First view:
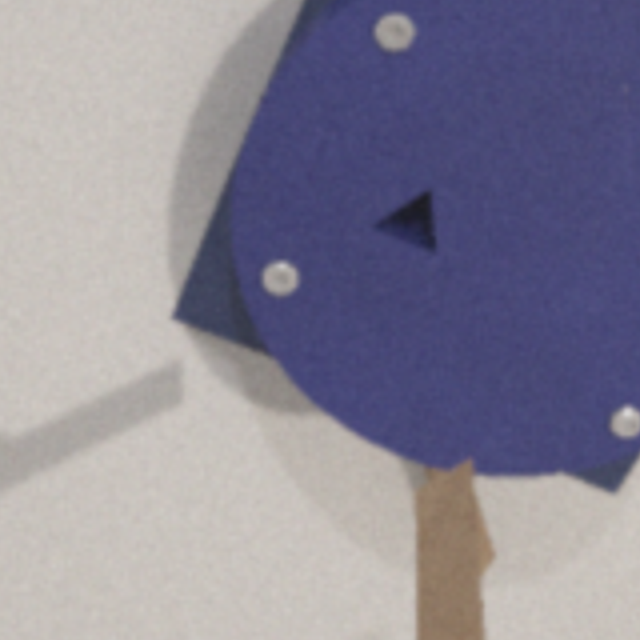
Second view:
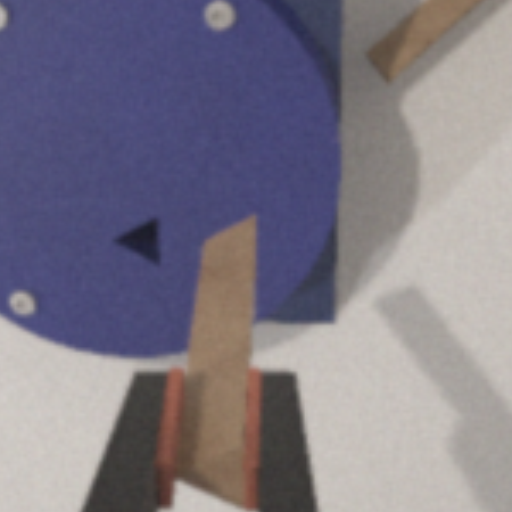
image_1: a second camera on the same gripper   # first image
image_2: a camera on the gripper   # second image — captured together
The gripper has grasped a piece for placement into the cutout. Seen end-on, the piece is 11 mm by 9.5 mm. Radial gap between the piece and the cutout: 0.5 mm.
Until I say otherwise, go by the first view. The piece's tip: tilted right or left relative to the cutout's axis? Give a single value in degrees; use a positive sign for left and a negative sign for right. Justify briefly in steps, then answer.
Tip at (454, 487)
30 mm back along its center line: (461, 615)
If it were straight, that would be at (458, 609)
The difference has a component of 2.9 px right
At about 7.16 px/mm, that's 2.9 / 7.16 = 0.4 mm
Its rear end leans asin(0.4 / 30) = 1° that way, so its tip points left
Answer: 1
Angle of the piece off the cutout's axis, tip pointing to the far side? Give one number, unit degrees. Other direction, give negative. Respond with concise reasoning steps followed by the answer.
If it were straight, the piece would be seen about 34° from end-on
It's seen about 37° from end-on
Its rear end leans 37 - 34 = 3° to the far side, so its tip points to the near side
Answer: -3
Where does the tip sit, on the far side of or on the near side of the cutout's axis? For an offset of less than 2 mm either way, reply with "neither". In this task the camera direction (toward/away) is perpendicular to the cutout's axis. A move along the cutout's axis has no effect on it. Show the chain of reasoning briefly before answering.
The first view: tip at (454, 487), cutout at (412, 223)
The second view: tip at (238, 241), cutout at (143, 241)
Let g be the gap along the axis, d the offset away from the first view's camera, and s the offset to the right in the first view
s ≈ 6.3 mm
In the first view it looks 41.4 mm out along the axis: 0.38 g + 0.92 d - 0.04 s = 41.4
In the second view it looks -5.3 mm out along the axis: 0.47 g - 0.62 d - 0.63 s = -5.3
Solving: g = 36.8 mm, d = 30.1 mm
Answer: Far side
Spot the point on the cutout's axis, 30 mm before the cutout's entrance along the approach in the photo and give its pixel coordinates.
(410, 299)
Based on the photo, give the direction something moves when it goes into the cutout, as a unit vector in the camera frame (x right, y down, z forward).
[0.01, -0.61, 0.80]
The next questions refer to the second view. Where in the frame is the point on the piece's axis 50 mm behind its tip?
(226, 388)
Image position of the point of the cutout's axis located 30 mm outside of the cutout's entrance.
(121, 308)
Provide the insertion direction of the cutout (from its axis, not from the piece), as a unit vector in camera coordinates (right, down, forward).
[0.03, -0.35, 0.93]
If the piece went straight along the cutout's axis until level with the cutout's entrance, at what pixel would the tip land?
(249, 166)
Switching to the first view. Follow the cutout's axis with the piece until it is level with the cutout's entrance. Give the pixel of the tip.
(450, 375)
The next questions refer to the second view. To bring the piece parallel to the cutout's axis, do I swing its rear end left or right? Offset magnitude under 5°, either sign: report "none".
none
